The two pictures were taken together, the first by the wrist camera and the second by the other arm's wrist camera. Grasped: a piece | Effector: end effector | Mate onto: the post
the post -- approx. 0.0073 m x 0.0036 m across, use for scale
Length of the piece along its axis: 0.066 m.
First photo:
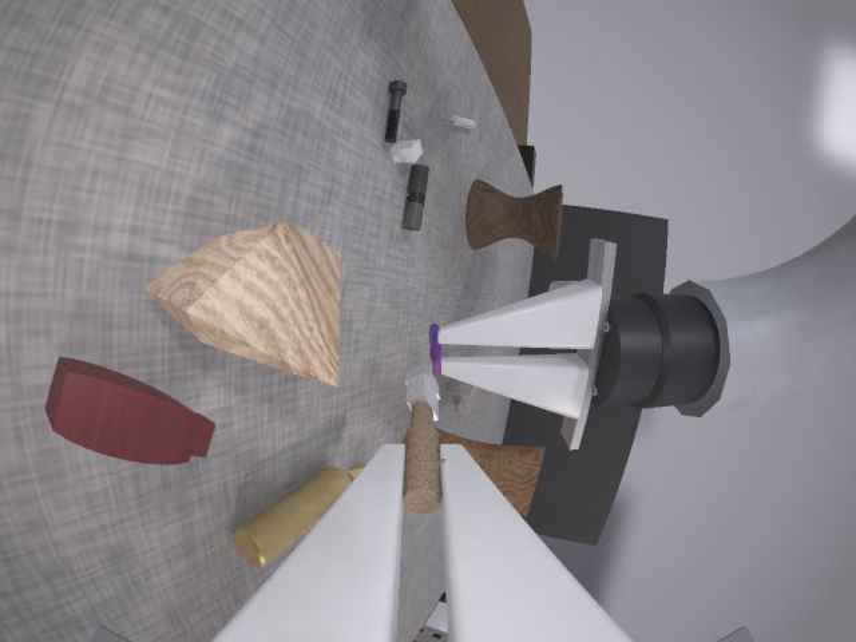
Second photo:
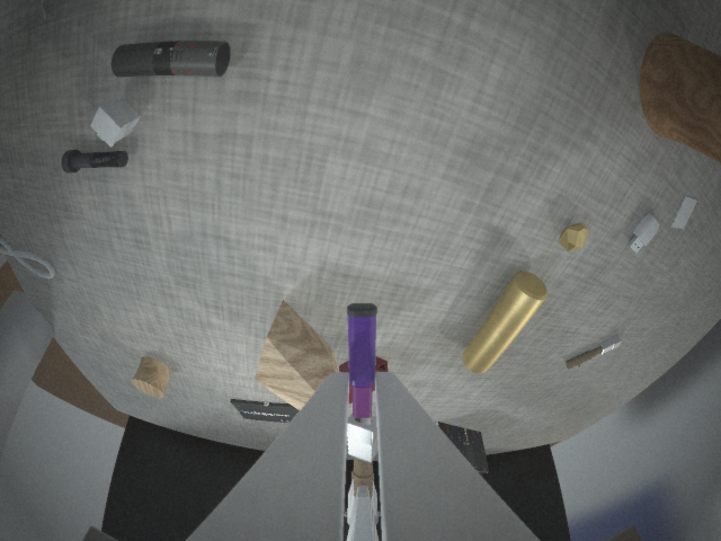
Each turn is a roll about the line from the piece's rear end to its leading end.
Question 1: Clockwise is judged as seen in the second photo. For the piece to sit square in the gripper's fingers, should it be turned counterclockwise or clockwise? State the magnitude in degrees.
27° counterclockwise
